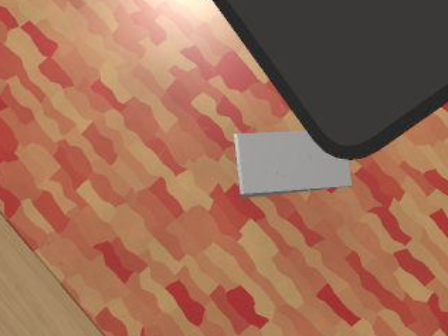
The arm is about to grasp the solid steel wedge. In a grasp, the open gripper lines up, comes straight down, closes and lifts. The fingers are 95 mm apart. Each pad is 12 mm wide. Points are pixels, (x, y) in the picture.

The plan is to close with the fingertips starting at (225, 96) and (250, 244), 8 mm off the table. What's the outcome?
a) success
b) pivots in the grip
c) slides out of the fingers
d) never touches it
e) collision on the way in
a
